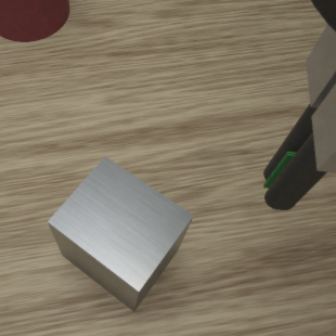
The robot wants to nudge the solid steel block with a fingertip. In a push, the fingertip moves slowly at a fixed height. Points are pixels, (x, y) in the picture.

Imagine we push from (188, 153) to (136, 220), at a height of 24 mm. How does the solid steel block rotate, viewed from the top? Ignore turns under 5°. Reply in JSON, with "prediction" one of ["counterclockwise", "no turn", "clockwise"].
{"prediction": "no turn"}
